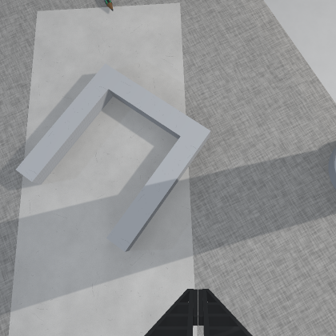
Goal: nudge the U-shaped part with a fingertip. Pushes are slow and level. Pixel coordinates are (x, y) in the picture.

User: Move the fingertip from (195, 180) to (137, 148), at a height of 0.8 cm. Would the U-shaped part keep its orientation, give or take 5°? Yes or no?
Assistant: Yes
